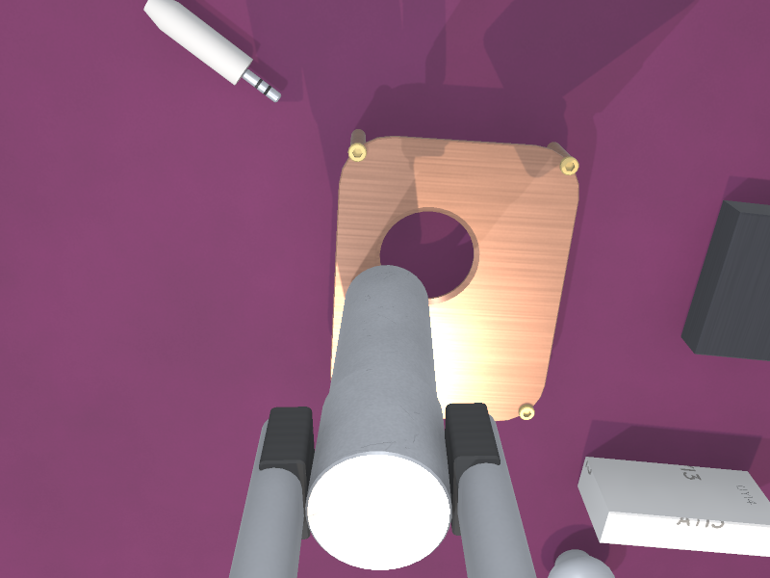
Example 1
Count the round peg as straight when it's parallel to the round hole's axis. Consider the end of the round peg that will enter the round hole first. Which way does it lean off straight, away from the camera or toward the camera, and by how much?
Away from the camera, 2°
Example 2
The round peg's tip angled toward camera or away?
away
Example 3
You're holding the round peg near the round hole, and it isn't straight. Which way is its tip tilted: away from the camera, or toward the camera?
away
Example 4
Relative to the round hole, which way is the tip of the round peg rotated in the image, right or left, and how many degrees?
Right, 2 degrees
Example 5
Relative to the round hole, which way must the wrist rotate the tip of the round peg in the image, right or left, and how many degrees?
Left, 2 degrees
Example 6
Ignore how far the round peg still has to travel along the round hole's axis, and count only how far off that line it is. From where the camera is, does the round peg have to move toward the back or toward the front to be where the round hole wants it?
front
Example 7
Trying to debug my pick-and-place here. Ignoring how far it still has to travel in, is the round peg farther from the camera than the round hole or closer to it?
Farther
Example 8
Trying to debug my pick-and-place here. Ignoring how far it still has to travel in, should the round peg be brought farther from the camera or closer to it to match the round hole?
Closer
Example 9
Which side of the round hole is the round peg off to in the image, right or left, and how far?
Left, 15.5 mm
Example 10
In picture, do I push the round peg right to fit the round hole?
Yes
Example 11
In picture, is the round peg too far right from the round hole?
No
